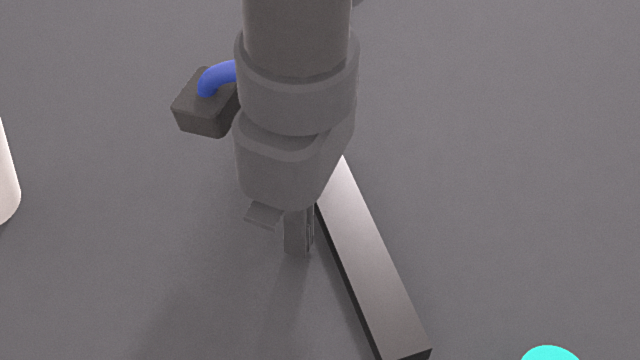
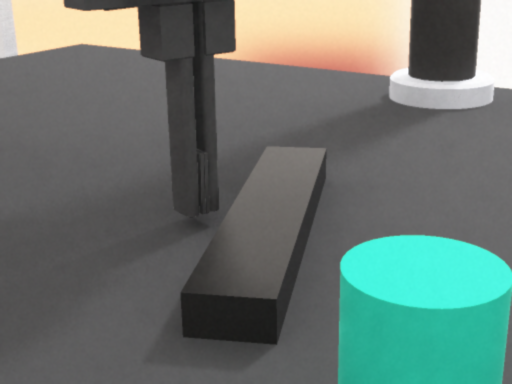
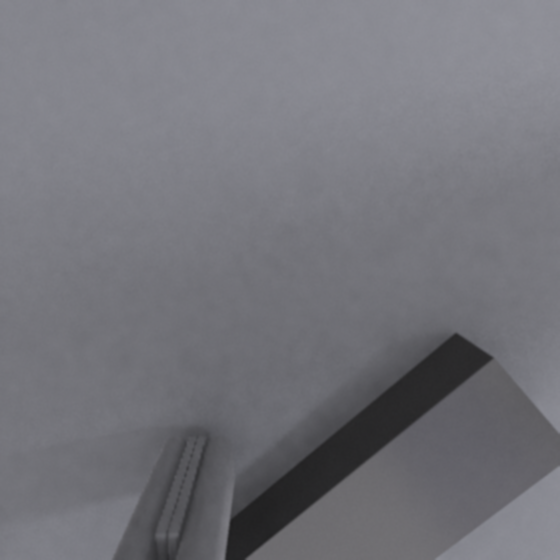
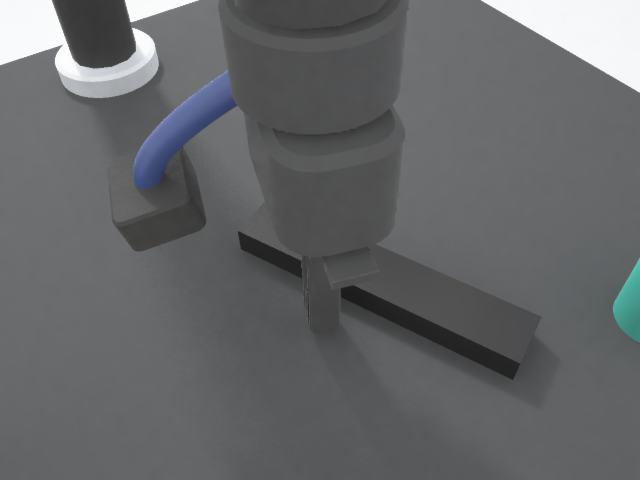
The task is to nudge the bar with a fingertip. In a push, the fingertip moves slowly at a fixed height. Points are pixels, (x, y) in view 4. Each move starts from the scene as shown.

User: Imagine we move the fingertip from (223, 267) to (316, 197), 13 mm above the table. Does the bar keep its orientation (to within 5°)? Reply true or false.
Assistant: false

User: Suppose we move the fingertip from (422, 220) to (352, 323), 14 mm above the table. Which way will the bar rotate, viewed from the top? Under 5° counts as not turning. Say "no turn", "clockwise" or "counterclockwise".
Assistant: clockwise

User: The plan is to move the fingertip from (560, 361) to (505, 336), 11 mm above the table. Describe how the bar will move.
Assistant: It slides along with almost no turn.
